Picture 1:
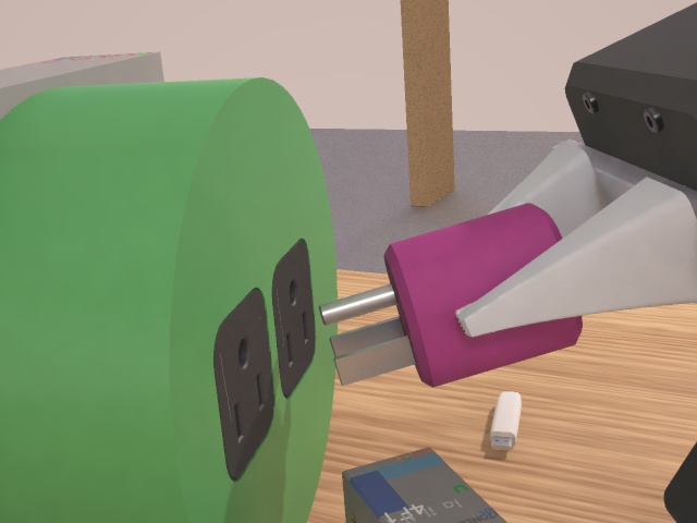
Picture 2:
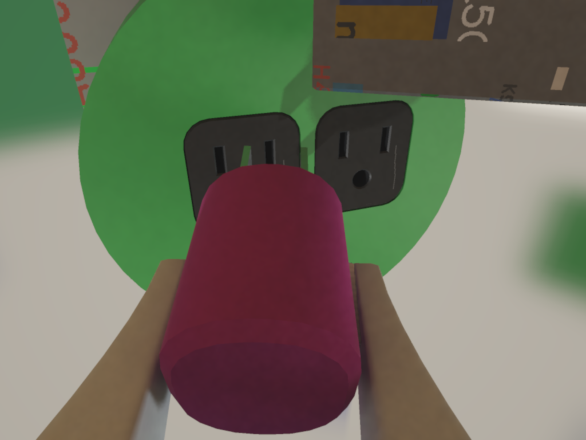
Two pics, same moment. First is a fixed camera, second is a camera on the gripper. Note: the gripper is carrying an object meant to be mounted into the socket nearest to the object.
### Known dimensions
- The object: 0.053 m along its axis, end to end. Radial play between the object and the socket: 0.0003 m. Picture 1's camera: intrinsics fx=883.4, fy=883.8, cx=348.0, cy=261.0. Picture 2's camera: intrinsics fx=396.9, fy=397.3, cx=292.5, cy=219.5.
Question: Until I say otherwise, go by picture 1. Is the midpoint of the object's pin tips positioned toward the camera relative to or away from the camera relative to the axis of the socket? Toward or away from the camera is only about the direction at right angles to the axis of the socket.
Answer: Toward
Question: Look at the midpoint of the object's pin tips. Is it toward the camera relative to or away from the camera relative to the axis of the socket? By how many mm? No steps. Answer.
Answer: Toward, 4 mm
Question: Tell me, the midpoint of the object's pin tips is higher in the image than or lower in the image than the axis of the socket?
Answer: Lower
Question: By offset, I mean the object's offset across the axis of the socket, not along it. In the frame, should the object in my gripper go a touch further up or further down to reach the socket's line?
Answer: up
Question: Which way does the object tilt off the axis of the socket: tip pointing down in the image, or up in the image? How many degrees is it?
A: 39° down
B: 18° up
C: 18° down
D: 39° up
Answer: C
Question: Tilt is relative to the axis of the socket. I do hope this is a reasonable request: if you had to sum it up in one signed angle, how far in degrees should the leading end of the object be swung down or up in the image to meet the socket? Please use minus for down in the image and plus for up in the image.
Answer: +18°
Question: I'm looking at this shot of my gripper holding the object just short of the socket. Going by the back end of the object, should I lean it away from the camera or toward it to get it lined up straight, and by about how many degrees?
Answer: Toward the camera, 13°
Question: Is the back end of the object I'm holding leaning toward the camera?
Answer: No.
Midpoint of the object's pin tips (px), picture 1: [328, 340]
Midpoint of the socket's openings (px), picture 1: [295, 316]
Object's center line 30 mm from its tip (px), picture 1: [459, 301]
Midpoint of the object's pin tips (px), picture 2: [276, 175]
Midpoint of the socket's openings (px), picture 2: [246, 176]
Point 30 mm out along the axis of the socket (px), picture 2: [280, 236]
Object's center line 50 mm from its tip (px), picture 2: [262, 378]
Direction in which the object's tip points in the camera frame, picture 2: [0.01, -0.67, 0.74]
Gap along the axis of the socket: 9 mm
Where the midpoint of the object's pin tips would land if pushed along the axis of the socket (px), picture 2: [266, 162]
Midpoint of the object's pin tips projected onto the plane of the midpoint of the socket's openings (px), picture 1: [290, 339]
